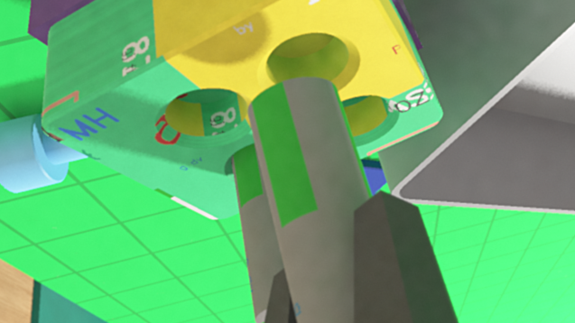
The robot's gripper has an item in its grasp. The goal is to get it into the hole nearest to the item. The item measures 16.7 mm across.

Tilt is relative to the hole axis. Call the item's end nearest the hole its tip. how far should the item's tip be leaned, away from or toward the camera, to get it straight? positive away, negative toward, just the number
+7°
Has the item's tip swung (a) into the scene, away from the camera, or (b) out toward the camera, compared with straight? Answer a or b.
b
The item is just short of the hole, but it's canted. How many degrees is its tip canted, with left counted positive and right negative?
+2°
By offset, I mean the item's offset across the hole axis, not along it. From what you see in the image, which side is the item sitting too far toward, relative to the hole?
The left
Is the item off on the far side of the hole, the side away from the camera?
No
